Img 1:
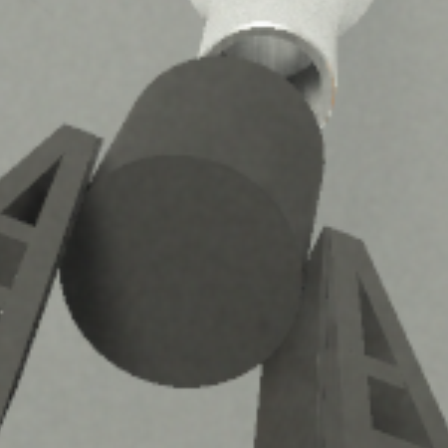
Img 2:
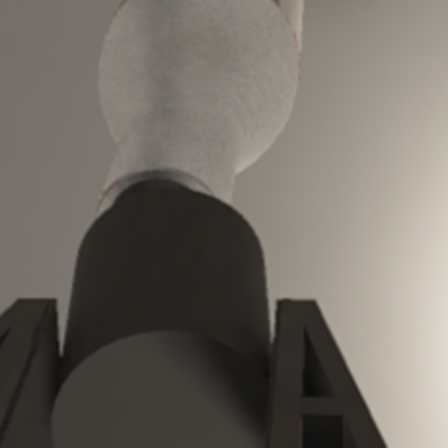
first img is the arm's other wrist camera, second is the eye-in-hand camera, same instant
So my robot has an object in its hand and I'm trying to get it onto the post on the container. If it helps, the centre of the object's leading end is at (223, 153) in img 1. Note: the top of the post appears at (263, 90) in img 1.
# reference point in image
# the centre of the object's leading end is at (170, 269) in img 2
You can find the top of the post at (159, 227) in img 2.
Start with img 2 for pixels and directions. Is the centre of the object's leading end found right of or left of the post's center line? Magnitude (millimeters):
2 mm right

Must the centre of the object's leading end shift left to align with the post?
Yes

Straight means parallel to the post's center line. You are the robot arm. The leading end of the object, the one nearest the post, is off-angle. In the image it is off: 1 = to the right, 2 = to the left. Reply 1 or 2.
2

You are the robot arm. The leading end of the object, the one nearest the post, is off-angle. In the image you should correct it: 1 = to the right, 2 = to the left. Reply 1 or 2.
1

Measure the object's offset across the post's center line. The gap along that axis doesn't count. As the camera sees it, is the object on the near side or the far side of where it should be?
the near side

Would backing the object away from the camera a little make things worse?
No

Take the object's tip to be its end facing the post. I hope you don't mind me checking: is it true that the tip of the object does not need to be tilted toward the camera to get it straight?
Yes

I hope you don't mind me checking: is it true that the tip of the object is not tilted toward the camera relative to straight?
No
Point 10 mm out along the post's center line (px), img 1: (258, 133)
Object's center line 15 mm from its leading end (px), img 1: (199, 217)
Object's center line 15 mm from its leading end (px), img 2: (168, 355)
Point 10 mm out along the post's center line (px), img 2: (149, 270)
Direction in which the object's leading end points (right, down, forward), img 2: [-0.06, -0.32, 0.95]
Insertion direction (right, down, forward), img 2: [0.04, -0.26, 0.96]
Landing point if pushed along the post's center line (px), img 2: (183, 213)
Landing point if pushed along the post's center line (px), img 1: (233, 95)
